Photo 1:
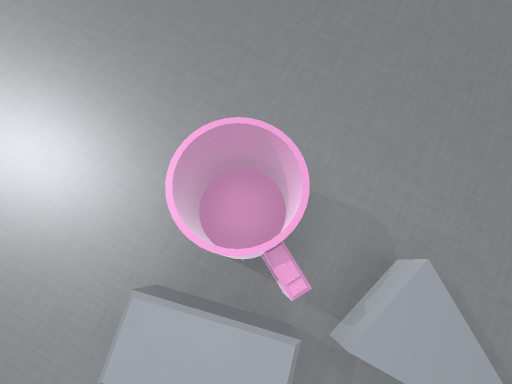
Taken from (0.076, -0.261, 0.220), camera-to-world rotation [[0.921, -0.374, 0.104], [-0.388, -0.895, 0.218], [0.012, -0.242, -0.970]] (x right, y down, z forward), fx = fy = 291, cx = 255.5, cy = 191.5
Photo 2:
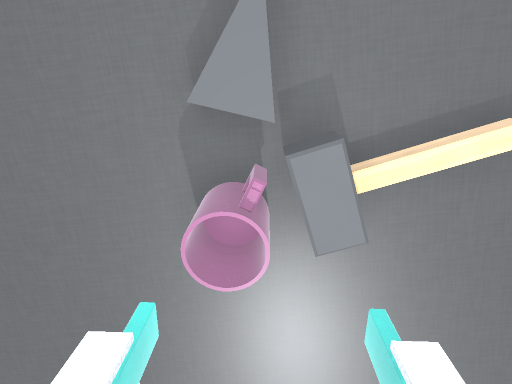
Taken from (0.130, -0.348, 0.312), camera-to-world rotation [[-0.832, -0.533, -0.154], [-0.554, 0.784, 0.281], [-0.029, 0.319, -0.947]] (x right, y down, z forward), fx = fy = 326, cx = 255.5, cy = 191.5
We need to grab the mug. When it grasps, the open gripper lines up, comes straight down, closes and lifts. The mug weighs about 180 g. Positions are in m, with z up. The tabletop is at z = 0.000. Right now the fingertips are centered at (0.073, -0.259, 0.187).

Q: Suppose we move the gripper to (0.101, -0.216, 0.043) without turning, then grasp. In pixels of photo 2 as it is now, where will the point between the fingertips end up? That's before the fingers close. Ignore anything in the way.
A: (211, 228)

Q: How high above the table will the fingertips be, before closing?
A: 0.043 m

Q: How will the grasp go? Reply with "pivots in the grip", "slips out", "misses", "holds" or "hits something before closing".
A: hits something before closing

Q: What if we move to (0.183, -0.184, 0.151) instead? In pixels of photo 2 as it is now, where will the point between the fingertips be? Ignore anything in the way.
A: (32, 275)

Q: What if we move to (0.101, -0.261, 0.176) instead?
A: (214, 275)

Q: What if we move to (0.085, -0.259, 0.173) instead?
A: (240, 291)

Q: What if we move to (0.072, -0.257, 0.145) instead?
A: (260, 274)

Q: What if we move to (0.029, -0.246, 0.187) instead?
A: (318, 380)

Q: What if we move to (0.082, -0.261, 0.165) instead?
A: (247, 282)

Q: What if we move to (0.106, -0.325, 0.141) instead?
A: (280, 147)

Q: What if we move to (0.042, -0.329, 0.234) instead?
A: (485, 325)
